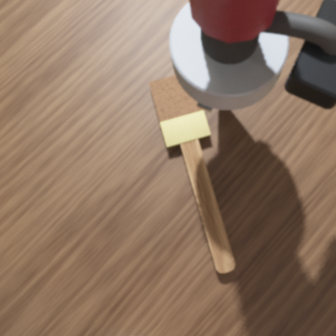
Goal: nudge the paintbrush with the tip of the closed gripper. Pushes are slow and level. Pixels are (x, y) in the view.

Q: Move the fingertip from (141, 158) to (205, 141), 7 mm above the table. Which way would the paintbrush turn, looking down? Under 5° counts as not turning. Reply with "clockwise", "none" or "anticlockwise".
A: clockwise
